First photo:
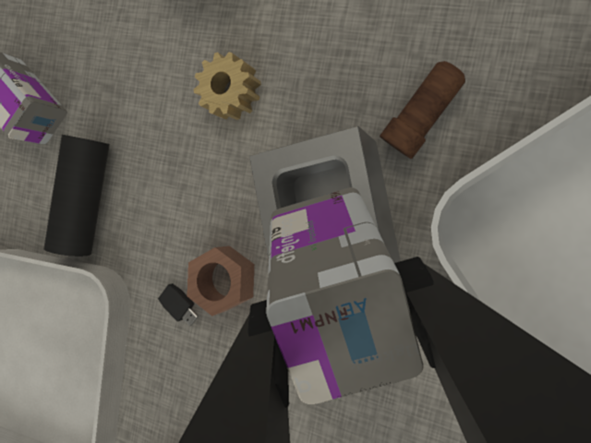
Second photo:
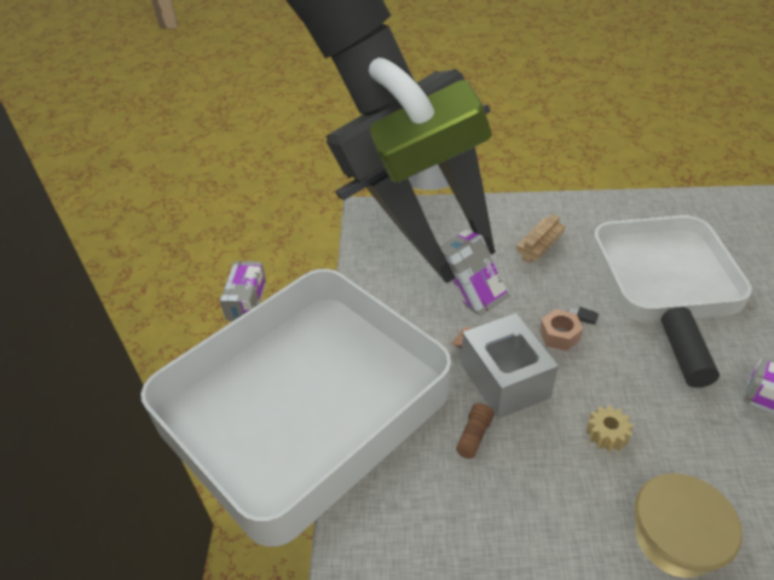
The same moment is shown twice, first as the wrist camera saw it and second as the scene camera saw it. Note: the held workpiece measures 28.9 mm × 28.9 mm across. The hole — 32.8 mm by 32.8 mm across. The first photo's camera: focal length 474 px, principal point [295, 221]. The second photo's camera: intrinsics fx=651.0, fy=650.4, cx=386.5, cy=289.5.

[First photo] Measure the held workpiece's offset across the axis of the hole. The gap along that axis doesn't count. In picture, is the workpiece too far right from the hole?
Yes
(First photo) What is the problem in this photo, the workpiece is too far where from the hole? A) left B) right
B
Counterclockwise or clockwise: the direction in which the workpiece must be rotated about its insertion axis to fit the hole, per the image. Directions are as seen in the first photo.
clockwise
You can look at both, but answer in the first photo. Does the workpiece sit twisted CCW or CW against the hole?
It sits twisted 2.3° CCW.
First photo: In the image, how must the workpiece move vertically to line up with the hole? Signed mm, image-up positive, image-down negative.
+14.1 mm
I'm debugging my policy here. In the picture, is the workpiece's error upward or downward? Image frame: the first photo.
Downward
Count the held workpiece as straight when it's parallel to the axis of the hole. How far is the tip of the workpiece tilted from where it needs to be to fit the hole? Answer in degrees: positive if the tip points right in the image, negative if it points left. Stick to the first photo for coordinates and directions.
-20.1°
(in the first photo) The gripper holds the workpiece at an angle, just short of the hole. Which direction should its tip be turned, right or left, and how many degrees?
Right, 20.1 degrees
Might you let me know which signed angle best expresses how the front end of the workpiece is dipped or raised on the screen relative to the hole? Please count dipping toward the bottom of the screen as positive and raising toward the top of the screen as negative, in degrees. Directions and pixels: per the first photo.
-22.1°
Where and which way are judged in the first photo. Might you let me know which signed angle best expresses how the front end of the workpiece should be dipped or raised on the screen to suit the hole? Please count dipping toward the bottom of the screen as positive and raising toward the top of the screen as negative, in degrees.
+22.1°
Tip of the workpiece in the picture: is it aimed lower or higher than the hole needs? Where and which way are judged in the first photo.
higher
